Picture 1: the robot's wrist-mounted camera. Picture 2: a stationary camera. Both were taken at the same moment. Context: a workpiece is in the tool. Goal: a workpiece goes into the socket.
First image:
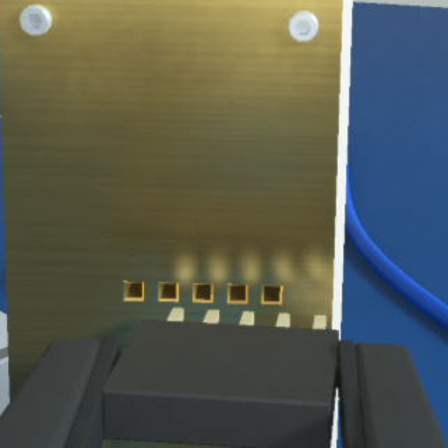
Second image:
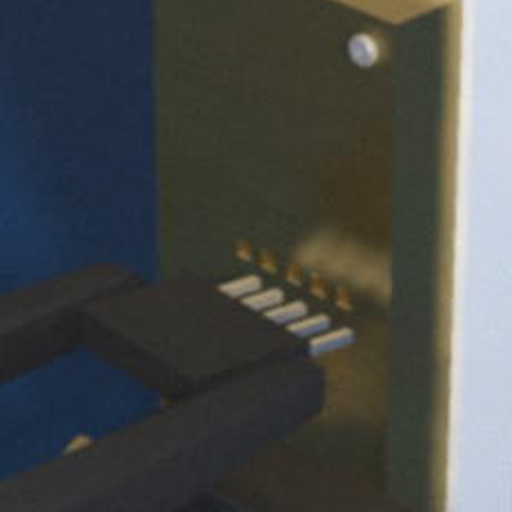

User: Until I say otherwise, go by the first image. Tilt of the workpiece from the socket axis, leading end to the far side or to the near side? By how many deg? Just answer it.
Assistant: Far side, 3.1°

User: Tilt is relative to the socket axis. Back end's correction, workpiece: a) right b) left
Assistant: a

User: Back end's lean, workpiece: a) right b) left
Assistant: b

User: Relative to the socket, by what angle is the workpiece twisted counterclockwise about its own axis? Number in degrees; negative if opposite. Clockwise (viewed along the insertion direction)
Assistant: 0.8
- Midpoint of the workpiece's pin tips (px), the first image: [248, 316]
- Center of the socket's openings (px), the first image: [202, 293]
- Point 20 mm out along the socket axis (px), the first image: [189, 362]
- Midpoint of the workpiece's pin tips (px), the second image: [302, 308]
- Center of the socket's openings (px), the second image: [292, 273]
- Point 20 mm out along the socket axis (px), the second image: [192, 320]
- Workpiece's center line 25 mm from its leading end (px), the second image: [163, 353]
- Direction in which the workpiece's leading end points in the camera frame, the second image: [0.84, -0.22, 0.50]
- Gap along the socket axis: 5.1 mm
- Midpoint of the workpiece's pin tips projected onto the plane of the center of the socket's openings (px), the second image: [327, 296]
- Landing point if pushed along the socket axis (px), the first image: [250, 300]

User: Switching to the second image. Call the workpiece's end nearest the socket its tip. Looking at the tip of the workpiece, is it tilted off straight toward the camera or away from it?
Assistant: Toward
